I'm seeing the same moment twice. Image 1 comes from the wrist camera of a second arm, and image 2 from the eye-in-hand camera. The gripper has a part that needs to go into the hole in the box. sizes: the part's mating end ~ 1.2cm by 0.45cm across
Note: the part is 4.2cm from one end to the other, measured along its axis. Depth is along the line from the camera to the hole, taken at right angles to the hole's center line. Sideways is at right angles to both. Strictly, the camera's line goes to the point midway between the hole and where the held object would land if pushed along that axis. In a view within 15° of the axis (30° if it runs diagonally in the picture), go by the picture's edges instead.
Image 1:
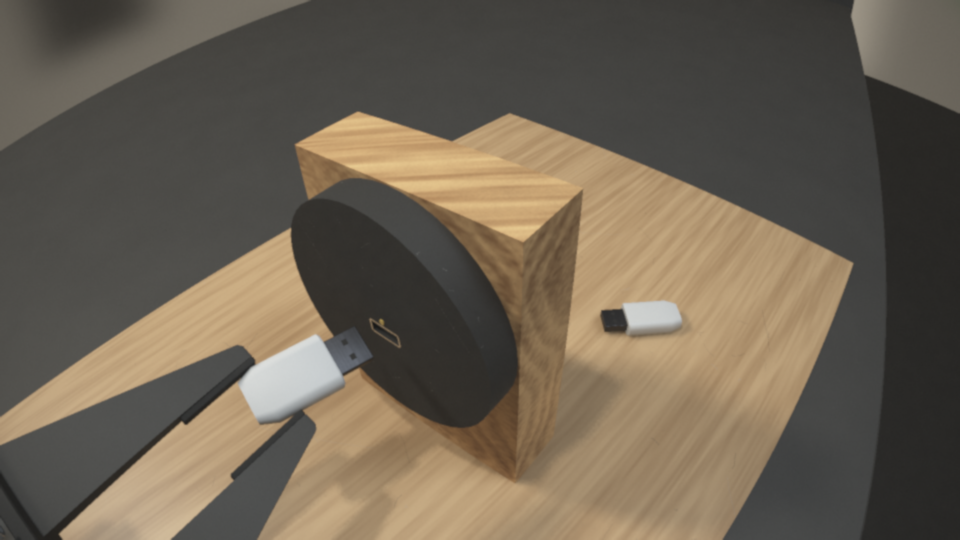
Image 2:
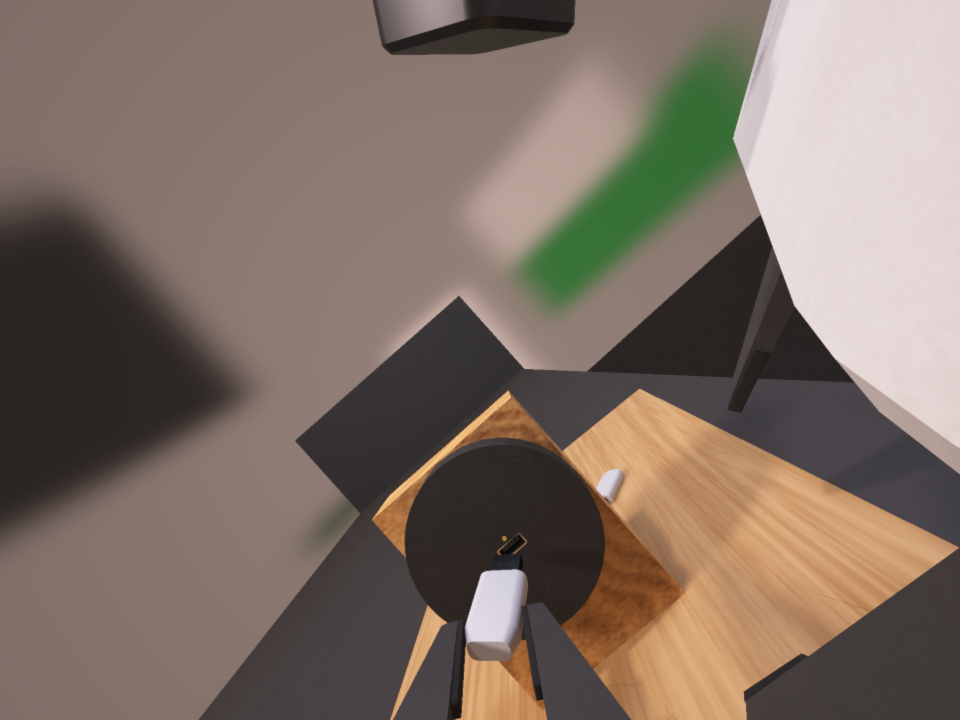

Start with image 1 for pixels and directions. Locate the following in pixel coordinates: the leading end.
(363, 343)

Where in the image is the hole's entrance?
(385, 333)

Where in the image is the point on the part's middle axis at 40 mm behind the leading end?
(253, 401)

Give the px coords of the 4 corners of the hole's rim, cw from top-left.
(370, 319), (397, 336), (399, 346), (373, 329)

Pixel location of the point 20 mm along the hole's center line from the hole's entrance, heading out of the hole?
(340, 371)

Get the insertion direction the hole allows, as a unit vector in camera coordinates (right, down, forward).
[0.62, -0.54, 0.58]

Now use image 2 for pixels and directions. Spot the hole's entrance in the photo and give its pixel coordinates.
(512, 546)

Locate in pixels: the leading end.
(508, 558)

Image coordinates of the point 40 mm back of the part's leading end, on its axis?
(489, 646)

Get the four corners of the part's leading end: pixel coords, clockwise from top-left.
(494, 554), (521, 553), (523, 562), (496, 564)

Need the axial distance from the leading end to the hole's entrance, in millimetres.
7.7 mm

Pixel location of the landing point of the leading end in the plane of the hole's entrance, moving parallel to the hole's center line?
(508, 548)

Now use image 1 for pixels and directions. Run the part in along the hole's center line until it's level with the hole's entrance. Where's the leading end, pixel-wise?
(380, 329)

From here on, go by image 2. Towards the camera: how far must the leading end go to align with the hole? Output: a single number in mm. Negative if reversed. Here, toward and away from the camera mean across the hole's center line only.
0.6

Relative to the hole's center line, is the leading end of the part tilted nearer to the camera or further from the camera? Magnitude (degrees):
nearer, 7 degrees

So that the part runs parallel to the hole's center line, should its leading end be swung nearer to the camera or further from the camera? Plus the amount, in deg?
further, 7 degrees

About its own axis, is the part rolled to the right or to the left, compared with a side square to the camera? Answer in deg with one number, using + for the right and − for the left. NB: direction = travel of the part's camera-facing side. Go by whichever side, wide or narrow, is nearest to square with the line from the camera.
-24

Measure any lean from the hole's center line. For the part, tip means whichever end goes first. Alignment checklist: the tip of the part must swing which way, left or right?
left

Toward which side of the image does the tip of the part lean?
Right

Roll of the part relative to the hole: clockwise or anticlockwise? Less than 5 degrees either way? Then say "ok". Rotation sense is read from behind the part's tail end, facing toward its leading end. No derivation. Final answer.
clockwise
